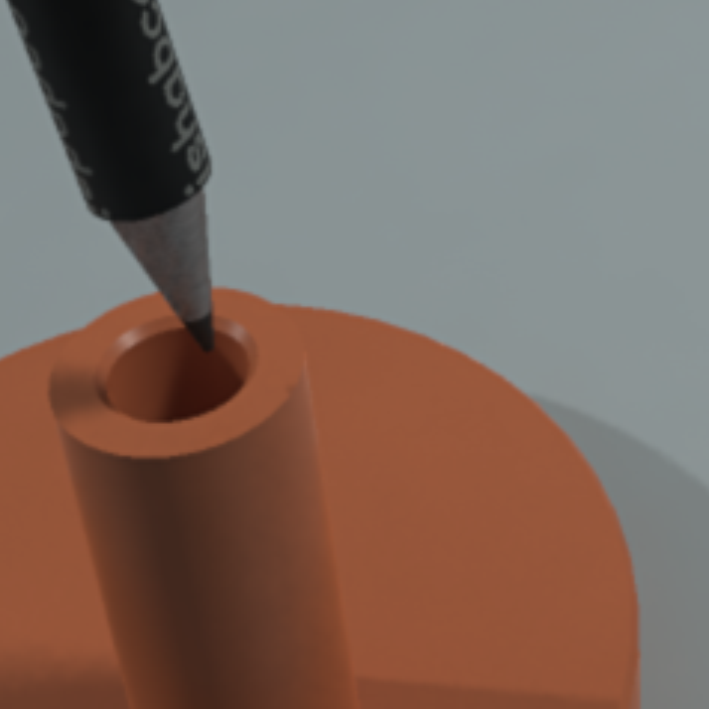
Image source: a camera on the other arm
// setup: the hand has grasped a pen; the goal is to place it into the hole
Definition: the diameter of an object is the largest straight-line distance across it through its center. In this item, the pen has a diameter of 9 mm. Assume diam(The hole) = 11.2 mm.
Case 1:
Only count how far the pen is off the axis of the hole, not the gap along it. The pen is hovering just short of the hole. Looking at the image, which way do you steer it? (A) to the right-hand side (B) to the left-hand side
B
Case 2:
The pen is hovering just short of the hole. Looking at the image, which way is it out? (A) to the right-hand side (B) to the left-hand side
A
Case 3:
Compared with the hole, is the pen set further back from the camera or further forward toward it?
Further forward
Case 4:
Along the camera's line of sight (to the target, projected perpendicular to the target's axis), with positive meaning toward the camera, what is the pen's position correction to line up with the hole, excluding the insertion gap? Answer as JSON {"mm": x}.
{"mm": -3}
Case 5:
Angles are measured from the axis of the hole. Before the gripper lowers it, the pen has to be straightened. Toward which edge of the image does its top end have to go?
Right
